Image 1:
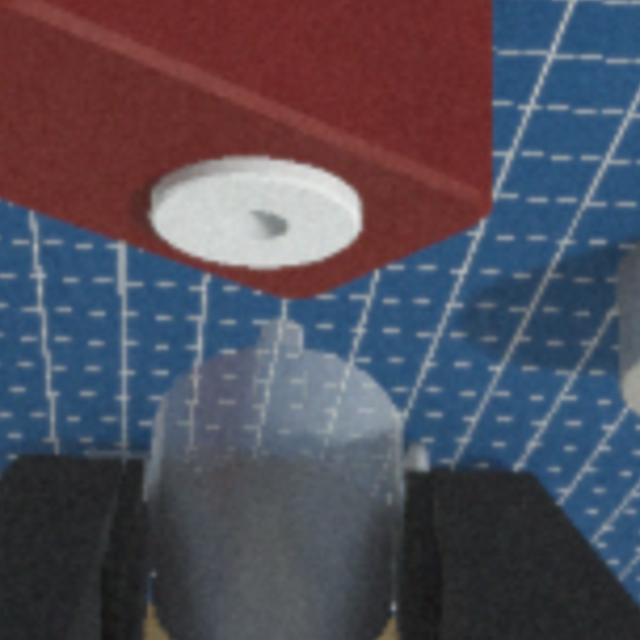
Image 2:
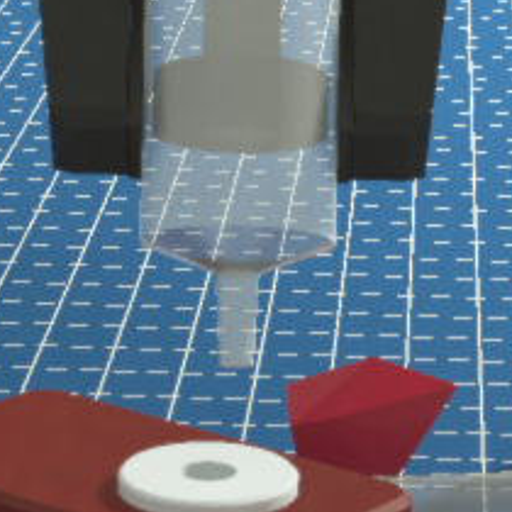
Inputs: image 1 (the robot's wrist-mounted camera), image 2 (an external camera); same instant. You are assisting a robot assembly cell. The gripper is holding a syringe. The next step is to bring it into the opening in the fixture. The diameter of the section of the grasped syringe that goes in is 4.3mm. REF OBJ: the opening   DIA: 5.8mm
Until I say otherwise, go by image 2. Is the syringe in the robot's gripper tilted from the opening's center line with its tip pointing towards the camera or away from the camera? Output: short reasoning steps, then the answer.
If it were straight, the syringe would be seen about 72° from end-on
It's seen about 98° from end-on
Its rear end leans 98 - 72 = 26° away from the camera, so its tip points towards the camera
Answer: Towards
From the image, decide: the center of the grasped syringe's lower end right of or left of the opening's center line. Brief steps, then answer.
Tip at (235, 365), opening at (208, 471)
Gap along the axis ≈ 10.6 mm
Pushed straight in, it lands at (234, 465)
Its miss has a component of 26.2 px right
Scale that way ≈ 9.97 px/mm
Offset = 26.2 / 9.97 = 2.6 mm
Answer: Right
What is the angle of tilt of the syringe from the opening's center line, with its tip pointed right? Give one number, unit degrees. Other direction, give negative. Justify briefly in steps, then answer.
Tip at (235, 365)
30 mm back along its center line: (241, 66)
If it were straight, that would be at (239, 64)
The difference has a component of 2.1 px right
At about 10.25 px/mm, that's 2.1 / 10.25 = 0.2 mm
Its rear end leans asin(0.2 / 30) = 0° that way
Answer: 0
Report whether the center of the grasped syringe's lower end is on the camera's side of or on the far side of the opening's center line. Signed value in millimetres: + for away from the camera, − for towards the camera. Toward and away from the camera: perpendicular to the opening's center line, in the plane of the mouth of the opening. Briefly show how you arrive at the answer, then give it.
Image 2: tip at (235, 365), opening at (208, 471)
Image 1: tip at (281, 333), opening at (255, 225)
Let g be the gap along the axis, d the offset away from image 2's camera, and s the offset to the right in image 2
s ≈ 2.6 mm
In image 2 it looks 10.5 mm out along the axis: 0.94 g + 0.34 d = 10.5
In image 1 it looks 8.8 mm out along the axis: 0.9 g - 0.43 d - 0.01 s = 8.8
Solving: g = 10.6 mm, d = 1.6 mm
Answer: +1.6
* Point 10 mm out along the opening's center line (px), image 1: (250, 333)
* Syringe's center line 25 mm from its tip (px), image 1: (273, 559)
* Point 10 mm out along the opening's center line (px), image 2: (209, 375)
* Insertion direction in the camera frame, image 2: [-0.02, 0.93, 0.37]
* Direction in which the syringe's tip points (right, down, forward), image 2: [-0.02, 1.00, -0.07]
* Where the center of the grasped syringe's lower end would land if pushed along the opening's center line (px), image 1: (286, 217)
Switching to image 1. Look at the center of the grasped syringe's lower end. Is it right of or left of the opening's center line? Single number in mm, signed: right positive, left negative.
+2.6
